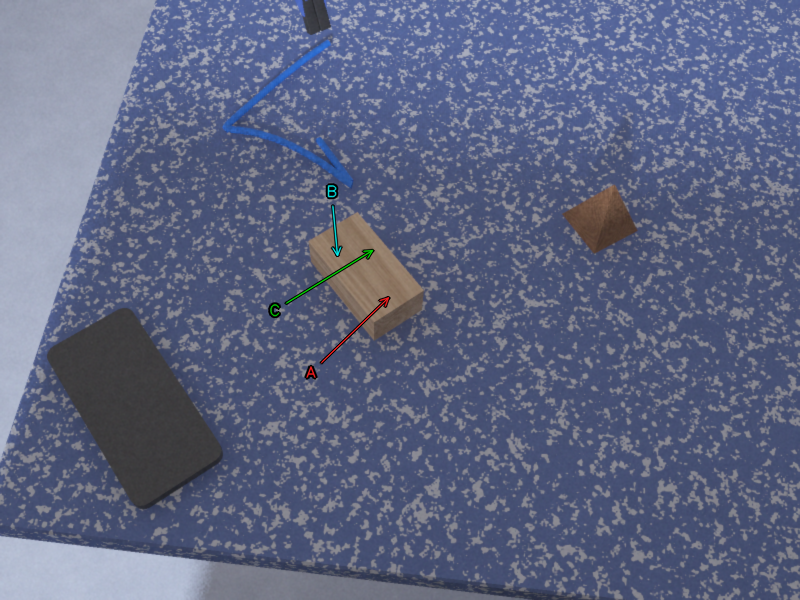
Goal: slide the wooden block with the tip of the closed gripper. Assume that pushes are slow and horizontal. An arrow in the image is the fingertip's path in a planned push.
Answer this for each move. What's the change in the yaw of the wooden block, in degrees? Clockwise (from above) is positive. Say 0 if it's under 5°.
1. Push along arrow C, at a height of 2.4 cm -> 48
